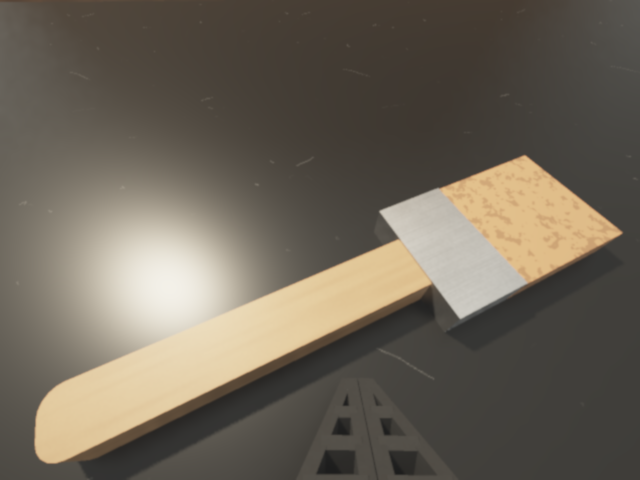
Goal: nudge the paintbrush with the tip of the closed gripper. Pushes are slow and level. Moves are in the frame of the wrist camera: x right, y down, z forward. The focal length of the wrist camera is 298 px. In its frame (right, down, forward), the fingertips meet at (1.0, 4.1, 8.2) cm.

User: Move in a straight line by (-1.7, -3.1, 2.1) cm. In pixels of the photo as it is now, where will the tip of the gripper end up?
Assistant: (301, 269)

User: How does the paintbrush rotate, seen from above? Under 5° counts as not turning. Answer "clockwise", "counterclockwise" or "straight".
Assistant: clockwise
